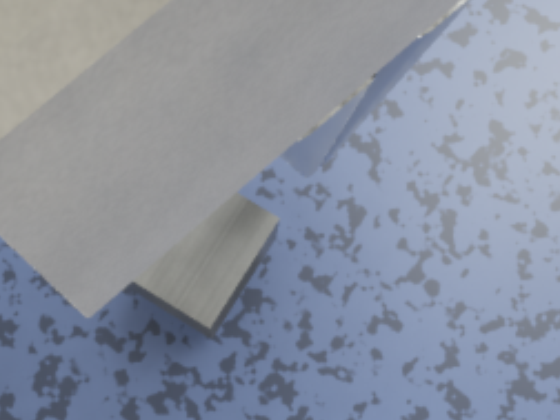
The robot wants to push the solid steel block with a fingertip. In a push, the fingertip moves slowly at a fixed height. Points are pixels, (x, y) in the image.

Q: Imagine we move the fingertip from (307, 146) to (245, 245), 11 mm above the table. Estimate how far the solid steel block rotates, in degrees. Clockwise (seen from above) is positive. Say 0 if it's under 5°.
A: 21
